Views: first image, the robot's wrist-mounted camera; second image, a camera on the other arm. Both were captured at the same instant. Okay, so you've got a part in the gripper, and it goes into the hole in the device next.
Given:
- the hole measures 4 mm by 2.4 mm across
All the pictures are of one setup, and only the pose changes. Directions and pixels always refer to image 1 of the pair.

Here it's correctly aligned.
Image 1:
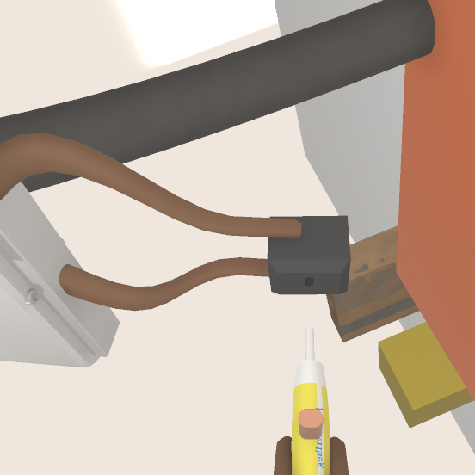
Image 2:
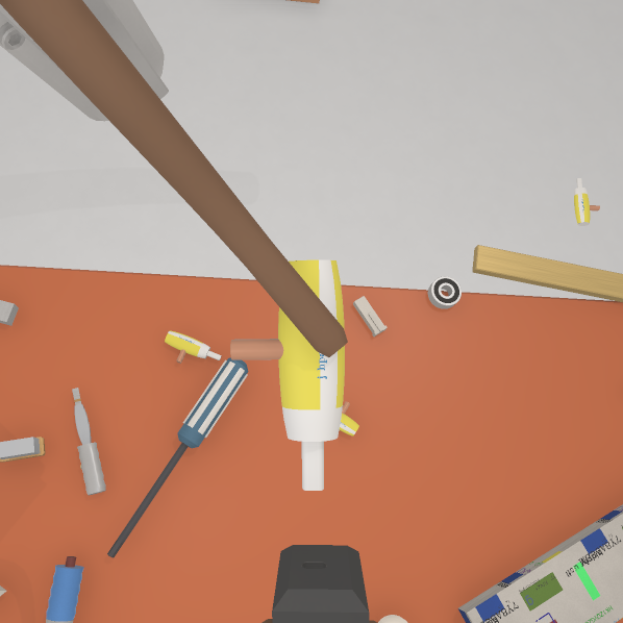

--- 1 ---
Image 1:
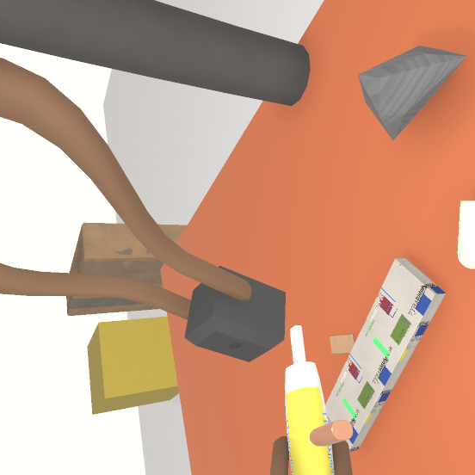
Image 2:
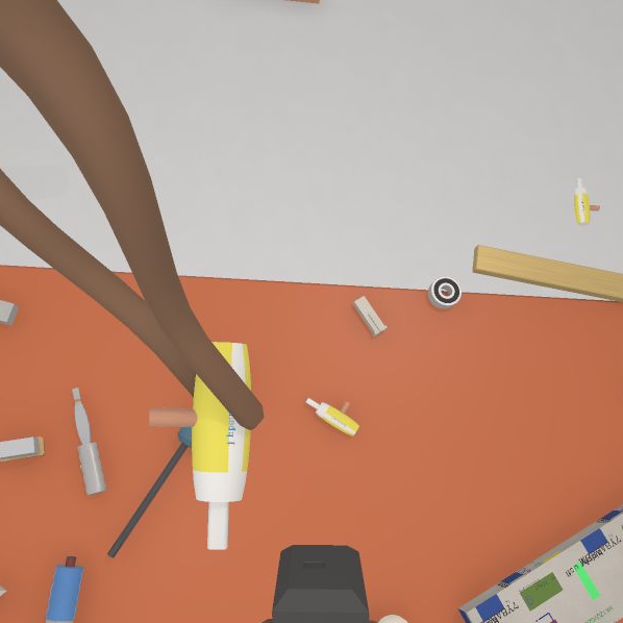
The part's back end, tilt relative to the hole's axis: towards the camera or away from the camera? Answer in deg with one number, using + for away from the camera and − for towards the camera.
7
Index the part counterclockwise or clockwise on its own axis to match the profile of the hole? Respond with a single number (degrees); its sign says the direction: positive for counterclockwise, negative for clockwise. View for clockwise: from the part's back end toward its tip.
-11
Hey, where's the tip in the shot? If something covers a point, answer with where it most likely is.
(295, 327)
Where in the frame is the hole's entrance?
(235, 346)

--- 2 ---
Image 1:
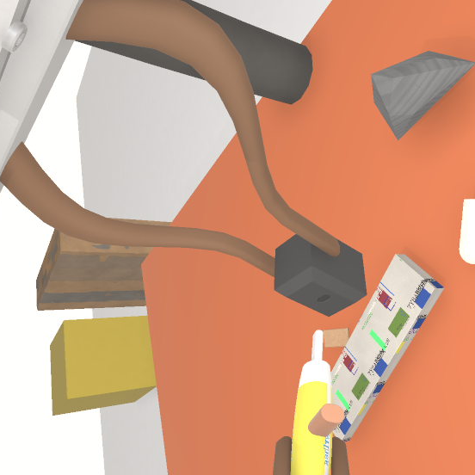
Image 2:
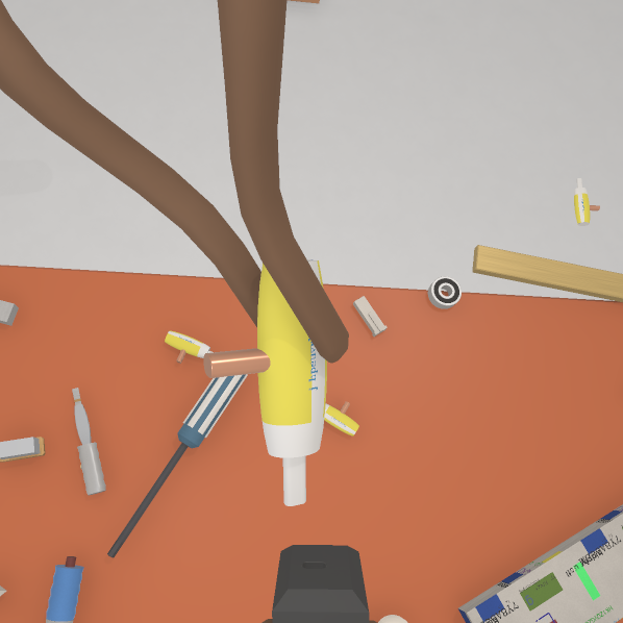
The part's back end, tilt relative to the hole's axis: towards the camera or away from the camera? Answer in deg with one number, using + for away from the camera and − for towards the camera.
-4
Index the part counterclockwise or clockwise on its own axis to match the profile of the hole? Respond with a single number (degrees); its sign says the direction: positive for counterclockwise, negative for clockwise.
-26
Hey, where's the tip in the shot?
(318, 333)
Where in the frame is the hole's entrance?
(323, 298)

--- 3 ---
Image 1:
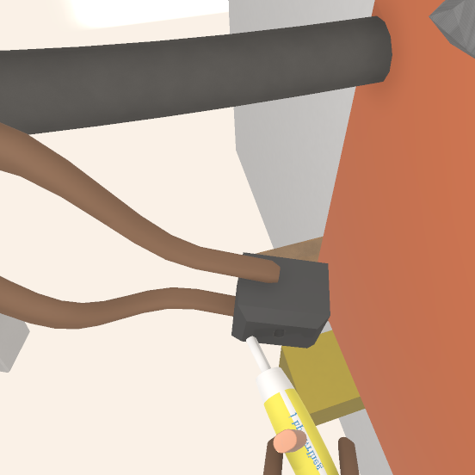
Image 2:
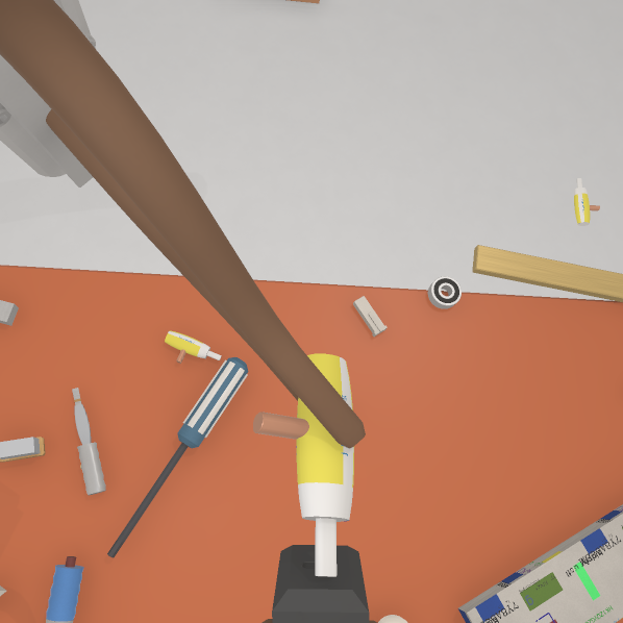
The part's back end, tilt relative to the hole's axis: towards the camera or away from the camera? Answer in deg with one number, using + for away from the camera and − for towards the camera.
5
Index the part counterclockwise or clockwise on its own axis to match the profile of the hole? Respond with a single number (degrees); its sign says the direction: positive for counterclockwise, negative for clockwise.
-29
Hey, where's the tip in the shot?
(251, 339)
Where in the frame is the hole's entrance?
(279, 333)

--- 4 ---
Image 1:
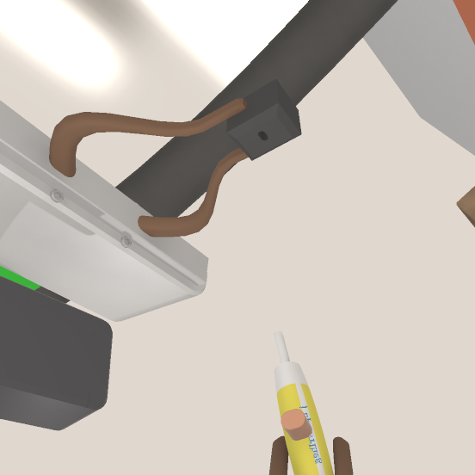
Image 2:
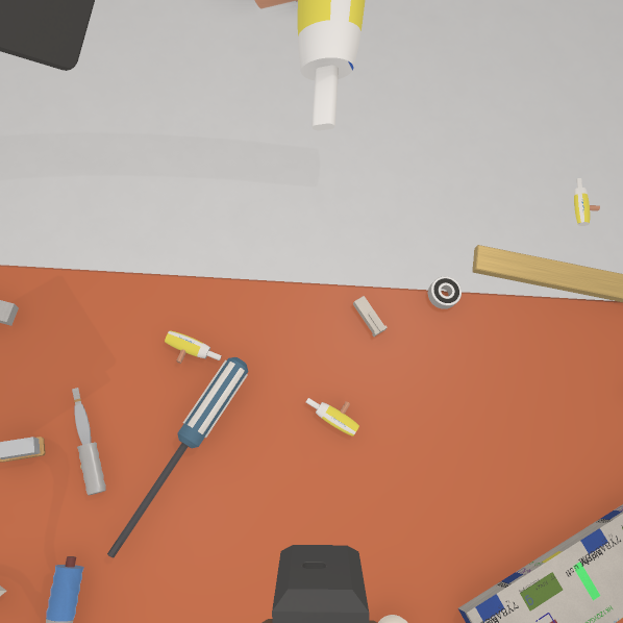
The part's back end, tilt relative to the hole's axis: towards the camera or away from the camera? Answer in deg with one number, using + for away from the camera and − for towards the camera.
-1
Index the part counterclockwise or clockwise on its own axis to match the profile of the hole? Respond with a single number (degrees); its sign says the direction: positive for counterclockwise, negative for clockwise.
20
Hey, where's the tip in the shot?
(278, 334)
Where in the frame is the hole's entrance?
(263, 136)

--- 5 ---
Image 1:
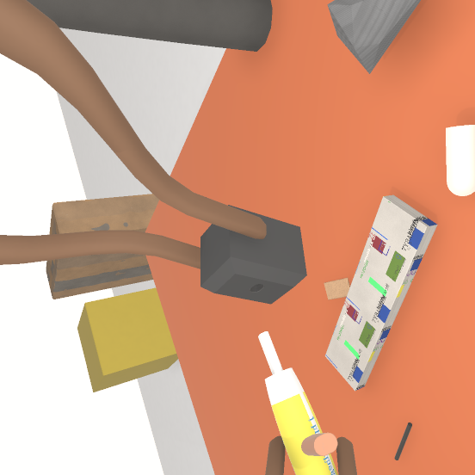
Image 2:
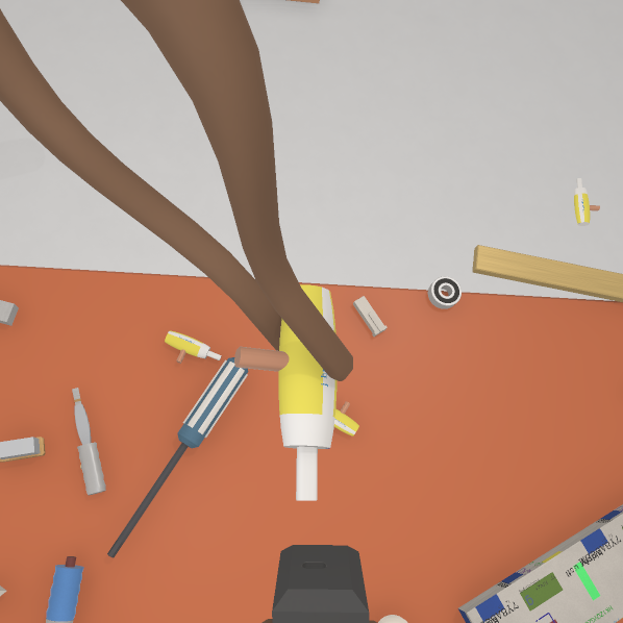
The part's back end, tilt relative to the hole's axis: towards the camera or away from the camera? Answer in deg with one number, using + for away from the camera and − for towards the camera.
13
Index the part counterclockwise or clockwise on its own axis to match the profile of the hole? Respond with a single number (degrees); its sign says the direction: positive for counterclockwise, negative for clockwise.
-23
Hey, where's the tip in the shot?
(262, 333)
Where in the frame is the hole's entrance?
(256, 288)
